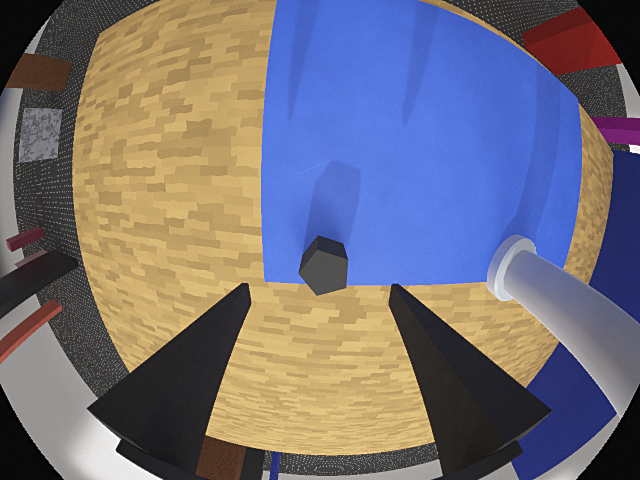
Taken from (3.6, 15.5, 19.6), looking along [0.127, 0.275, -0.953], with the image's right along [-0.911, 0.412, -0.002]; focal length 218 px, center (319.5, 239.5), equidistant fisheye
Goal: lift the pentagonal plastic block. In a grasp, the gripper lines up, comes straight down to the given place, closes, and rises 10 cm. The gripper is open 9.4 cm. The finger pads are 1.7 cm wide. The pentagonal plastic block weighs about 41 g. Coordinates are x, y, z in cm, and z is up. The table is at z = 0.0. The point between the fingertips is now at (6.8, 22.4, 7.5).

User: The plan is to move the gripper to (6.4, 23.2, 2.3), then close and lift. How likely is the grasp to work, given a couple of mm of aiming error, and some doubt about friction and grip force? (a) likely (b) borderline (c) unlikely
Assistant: a
